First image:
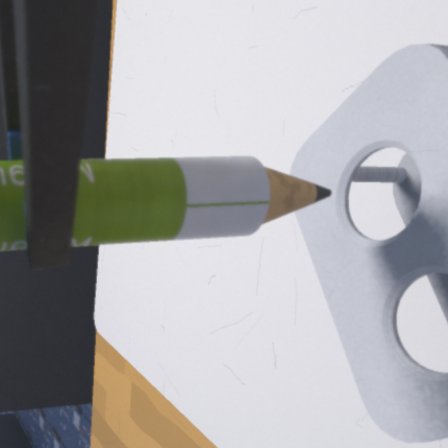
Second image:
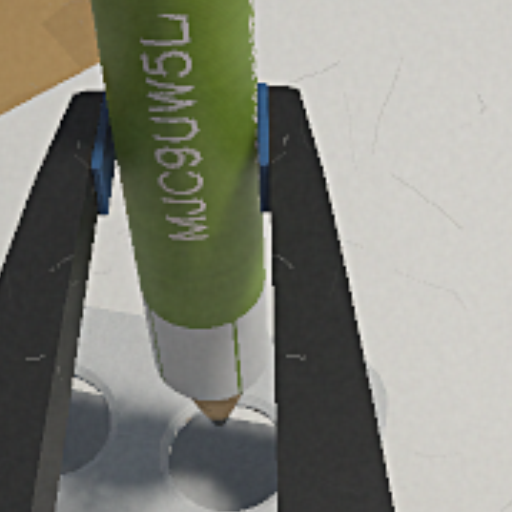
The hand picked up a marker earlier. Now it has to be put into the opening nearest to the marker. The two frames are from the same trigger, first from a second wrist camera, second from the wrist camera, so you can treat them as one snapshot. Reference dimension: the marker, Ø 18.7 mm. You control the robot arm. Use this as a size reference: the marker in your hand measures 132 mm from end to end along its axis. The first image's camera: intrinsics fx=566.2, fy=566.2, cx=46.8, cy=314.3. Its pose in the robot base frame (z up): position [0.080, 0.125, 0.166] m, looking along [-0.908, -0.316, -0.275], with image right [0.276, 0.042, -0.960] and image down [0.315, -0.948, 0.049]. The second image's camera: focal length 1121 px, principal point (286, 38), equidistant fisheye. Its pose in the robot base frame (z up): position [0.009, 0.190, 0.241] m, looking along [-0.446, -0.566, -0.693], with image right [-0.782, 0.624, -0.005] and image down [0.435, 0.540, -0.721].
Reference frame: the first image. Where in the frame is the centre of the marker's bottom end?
(329, 193)

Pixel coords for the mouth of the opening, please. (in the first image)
(375, 194)

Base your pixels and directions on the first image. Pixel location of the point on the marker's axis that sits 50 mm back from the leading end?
(140, 200)

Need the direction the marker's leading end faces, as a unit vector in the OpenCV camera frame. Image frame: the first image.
[0.97, -0.09, 0.23]

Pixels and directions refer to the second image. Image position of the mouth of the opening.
(228, 453)

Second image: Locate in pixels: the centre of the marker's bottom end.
(219, 422)

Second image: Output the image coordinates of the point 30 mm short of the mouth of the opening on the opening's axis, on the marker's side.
(220, 379)

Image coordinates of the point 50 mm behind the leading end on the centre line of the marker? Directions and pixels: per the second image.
(199, 249)

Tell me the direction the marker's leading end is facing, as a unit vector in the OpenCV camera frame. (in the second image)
[0.01, 0.76, 0.65]

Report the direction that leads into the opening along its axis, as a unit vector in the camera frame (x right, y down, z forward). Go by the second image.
[0.01, 0.72, 0.69]

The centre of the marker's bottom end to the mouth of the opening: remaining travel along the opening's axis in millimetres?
15.8 mm

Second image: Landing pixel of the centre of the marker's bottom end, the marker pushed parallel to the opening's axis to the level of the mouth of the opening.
(224, 458)

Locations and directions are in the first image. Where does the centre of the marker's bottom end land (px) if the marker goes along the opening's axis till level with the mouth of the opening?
(380, 193)

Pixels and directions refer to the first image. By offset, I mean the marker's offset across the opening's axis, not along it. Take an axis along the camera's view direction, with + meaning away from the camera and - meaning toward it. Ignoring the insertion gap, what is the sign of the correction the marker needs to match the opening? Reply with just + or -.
+

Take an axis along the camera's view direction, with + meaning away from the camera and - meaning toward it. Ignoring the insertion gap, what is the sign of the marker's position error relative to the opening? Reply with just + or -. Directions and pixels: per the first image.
-

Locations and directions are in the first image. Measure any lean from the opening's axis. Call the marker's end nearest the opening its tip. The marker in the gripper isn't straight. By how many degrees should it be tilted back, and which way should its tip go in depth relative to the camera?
1.9°, tip away from the camera

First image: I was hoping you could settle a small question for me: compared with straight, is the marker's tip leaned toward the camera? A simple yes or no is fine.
Yes

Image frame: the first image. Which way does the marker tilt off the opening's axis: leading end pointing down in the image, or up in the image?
up

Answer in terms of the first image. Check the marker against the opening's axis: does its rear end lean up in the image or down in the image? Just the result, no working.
down

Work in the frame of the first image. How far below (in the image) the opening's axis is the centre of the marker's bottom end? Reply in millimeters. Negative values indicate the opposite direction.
-0.2
